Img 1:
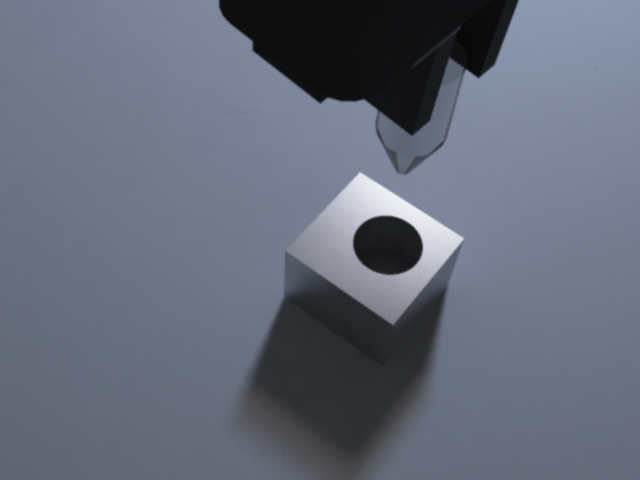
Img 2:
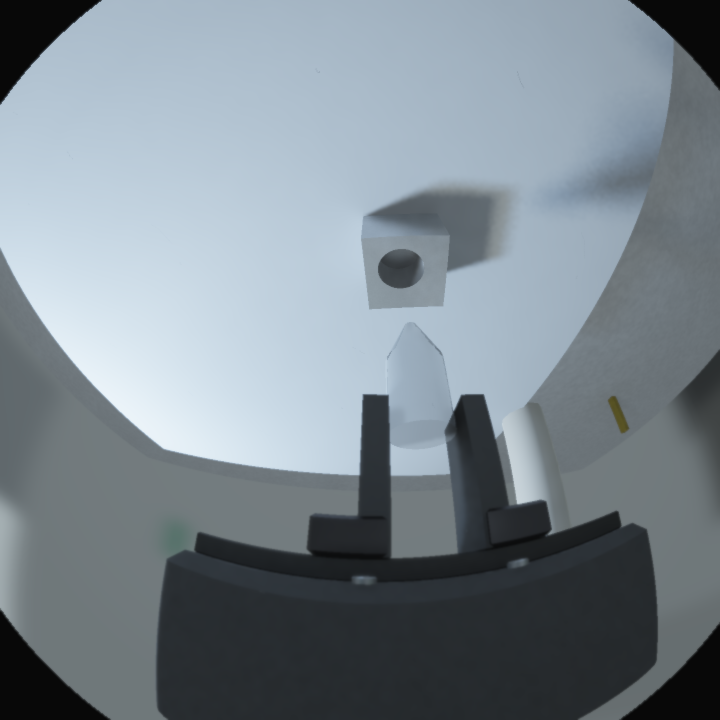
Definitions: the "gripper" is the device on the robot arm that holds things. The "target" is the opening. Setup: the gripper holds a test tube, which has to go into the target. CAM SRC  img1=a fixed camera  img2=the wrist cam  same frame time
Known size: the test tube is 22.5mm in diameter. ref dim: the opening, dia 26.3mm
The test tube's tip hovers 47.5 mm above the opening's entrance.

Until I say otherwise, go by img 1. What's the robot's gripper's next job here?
It's lined up and straight, so slide it straight in.
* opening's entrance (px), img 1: (387, 244)
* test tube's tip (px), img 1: (402, 167)
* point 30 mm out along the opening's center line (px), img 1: (397, 198)
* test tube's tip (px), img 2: (410, 326)
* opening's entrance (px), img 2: (401, 269)
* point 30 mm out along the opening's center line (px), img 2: (405, 301)
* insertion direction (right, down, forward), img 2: [0.03, -0.75, 0.66]
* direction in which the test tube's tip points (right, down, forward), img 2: [0.03, -0.75, 0.66]
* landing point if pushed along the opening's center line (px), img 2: (402, 269)
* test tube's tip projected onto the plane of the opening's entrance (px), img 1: (386, 245)
